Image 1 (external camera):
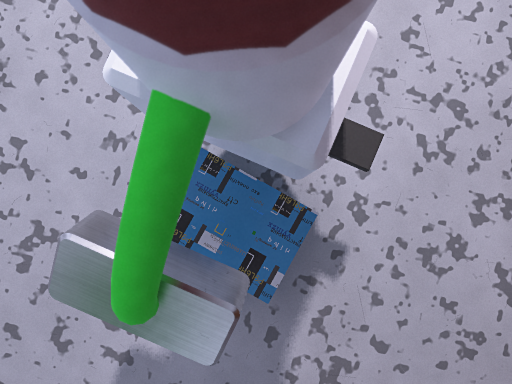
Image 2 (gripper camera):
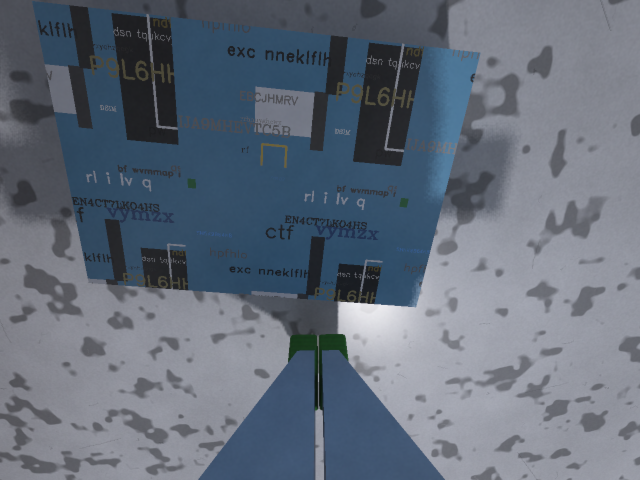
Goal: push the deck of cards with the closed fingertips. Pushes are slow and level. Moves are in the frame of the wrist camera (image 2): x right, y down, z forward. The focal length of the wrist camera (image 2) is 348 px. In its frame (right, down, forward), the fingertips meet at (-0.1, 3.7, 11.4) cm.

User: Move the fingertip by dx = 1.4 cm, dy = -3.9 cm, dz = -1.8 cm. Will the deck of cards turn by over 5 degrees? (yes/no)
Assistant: yes
